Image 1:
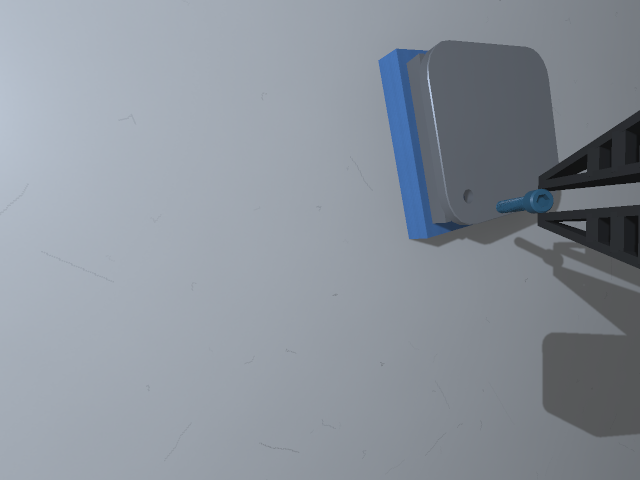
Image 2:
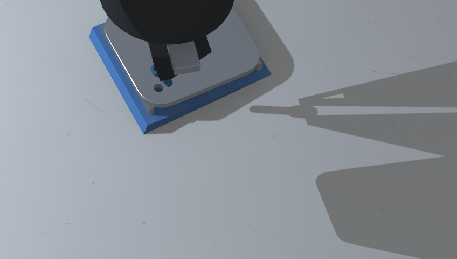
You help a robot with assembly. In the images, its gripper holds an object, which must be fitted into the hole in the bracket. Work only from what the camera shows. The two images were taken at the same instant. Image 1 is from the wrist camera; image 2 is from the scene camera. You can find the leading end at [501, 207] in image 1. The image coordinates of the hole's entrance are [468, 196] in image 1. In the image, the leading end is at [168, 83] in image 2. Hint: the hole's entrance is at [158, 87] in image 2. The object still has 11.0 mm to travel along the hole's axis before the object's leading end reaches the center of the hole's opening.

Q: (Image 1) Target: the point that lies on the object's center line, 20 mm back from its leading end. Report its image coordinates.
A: [542, 200]

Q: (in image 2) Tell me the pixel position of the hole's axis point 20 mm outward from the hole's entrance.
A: [159, 69]

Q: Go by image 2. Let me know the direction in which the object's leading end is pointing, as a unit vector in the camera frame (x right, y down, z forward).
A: [0.30, 0.39, 0.87]

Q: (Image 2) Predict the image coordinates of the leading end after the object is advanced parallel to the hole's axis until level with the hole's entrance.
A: [168, 93]

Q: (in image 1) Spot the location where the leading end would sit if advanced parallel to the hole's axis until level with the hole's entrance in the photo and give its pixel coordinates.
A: [476, 209]

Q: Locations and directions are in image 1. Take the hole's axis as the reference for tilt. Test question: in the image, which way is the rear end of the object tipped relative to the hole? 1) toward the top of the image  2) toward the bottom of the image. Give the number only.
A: 1

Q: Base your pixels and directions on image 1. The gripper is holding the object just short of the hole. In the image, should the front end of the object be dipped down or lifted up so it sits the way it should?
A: up

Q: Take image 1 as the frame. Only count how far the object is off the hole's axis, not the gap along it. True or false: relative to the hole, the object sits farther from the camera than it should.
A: True

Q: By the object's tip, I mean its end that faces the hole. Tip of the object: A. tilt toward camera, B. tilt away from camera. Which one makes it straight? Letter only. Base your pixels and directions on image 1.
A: A

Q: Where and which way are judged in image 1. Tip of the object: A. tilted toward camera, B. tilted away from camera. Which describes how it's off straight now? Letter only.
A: B

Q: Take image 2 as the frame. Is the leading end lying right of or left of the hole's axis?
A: Right

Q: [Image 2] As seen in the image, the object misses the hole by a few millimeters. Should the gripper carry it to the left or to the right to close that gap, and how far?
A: To the left, 6.0 mm

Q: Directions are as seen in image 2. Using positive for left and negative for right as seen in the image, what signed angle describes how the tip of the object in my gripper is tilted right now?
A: -22°

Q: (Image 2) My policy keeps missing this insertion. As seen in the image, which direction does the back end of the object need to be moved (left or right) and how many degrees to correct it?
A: Right, 22 degrees
